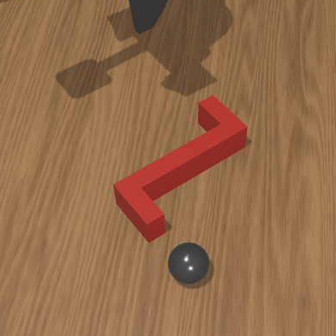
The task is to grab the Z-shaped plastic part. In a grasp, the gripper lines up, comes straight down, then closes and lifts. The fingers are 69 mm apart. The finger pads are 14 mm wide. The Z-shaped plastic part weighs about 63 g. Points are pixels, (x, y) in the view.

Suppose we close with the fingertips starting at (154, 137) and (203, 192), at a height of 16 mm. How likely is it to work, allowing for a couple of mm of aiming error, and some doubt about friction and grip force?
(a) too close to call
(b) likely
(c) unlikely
b
